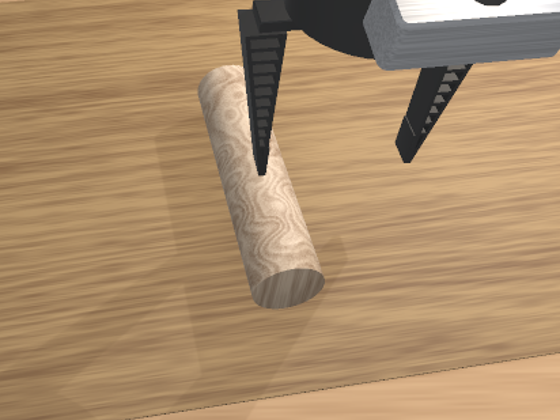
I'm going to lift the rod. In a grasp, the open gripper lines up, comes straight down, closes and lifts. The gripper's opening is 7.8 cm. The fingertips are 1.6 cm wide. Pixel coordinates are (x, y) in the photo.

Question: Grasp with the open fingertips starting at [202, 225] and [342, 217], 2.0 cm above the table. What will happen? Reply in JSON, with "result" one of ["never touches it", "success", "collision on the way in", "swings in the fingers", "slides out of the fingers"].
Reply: {"result": "success"}
